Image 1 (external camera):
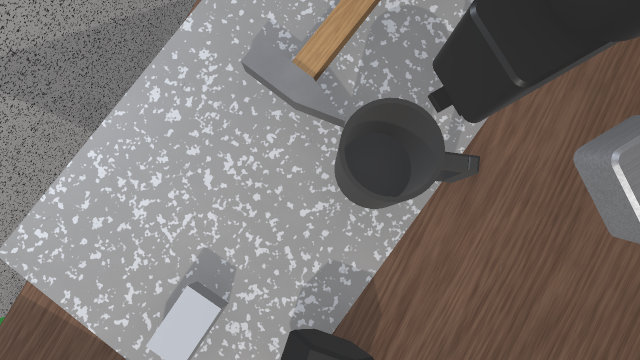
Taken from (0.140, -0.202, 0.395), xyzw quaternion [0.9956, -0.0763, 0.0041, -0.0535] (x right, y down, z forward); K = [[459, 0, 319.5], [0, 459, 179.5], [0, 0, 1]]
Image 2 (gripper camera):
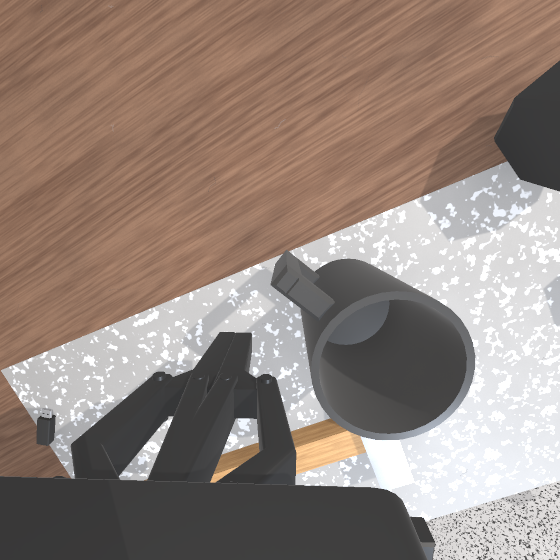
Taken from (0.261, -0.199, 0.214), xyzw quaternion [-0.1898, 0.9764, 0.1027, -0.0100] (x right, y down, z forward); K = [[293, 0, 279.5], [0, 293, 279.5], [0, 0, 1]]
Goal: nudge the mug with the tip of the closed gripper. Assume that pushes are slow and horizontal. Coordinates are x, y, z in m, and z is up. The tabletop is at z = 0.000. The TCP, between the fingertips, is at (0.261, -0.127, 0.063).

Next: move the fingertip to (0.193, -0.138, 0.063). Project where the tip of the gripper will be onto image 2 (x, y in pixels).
(356, 367)

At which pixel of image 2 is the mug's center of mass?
(352, 318)

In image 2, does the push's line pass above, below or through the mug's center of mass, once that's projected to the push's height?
Below it

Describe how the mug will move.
It slides, and turns counterclockwise by about 45° (seen from above).

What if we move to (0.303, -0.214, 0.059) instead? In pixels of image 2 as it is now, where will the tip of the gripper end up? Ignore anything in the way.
(218, 158)

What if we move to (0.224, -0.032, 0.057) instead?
(241, 485)
